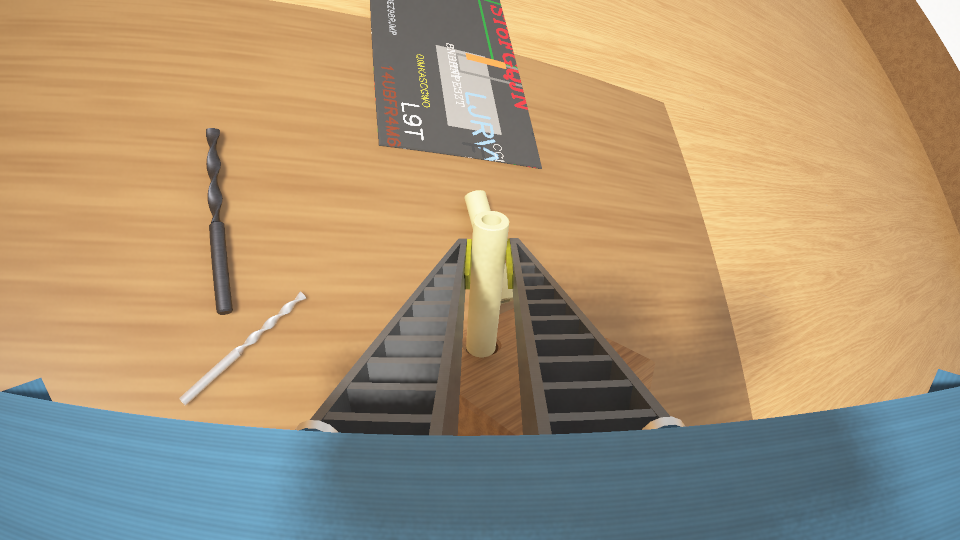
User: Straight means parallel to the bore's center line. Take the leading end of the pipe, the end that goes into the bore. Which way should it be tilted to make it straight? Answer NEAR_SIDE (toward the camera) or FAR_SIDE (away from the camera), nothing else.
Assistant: NEAR_SIDE
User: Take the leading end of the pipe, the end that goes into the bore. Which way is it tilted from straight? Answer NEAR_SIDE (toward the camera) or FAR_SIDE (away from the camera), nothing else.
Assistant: FAR_SIDE
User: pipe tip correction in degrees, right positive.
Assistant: 4
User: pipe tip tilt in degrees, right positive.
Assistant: -4
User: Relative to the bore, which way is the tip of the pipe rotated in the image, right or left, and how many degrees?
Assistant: Left, 4 degrees
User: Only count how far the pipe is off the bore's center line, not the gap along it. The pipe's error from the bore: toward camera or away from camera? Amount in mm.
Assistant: Toward camera, 6 mm.
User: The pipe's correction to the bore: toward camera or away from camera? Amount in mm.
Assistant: Away from camera, 6 mm.
